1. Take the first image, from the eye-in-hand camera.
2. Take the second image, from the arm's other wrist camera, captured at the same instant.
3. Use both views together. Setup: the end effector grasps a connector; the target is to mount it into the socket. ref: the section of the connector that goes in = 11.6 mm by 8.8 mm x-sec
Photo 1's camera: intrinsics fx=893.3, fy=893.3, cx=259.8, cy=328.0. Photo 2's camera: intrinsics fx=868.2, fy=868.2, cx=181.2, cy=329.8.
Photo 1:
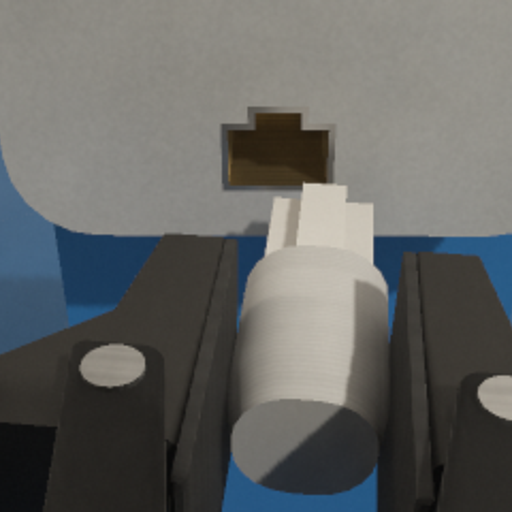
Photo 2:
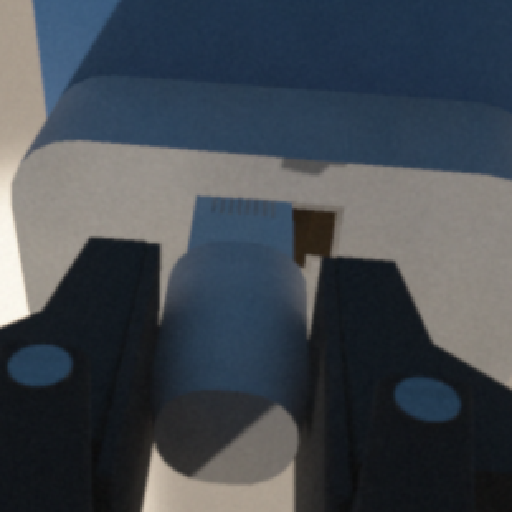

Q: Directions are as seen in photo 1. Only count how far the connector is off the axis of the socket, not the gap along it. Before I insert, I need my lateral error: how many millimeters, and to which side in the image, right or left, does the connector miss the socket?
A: 4.9 mm, right

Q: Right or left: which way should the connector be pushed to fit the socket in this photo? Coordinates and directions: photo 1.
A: It should be pushed to the left.

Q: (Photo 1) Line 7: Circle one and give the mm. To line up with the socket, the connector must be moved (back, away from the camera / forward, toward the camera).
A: Forward, toward the camera, 5.8 mm

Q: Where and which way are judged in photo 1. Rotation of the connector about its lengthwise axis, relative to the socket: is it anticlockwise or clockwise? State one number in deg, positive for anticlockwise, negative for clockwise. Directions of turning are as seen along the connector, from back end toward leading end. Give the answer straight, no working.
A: -1.8

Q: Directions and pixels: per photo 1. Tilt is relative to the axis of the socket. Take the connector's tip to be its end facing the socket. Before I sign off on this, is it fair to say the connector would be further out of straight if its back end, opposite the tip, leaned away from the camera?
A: Yes

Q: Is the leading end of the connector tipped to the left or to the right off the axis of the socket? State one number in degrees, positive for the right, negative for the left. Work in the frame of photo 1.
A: 4.9

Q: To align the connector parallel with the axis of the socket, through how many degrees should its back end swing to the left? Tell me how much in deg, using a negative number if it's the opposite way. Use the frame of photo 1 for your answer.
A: -4.9

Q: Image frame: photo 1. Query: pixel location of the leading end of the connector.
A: (321, 223)

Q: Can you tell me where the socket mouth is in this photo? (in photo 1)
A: (278, 158)

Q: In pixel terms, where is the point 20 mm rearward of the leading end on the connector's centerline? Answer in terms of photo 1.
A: (313, 326)

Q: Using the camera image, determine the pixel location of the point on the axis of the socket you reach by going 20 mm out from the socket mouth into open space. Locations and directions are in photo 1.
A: (278, 237)

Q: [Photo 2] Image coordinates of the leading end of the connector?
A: (242, 221)

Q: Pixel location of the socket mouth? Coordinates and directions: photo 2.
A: (286, 230)

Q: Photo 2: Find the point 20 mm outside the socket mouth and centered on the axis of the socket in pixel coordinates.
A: (271, 330)

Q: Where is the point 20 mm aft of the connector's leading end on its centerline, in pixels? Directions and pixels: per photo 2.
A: (234, 320)

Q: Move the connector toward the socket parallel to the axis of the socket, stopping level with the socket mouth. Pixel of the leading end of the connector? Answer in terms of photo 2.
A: (248, 191)

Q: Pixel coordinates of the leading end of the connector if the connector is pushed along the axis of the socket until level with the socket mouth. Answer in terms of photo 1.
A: (319, 198)

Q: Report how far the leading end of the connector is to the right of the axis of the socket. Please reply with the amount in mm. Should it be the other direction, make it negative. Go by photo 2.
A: -5.8

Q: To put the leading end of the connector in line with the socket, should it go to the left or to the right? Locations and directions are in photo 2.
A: right

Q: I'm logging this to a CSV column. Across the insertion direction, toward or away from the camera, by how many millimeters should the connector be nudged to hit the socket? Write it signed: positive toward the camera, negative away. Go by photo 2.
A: -4.9

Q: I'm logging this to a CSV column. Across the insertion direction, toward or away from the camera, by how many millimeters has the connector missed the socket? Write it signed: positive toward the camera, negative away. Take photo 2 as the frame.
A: 4.9
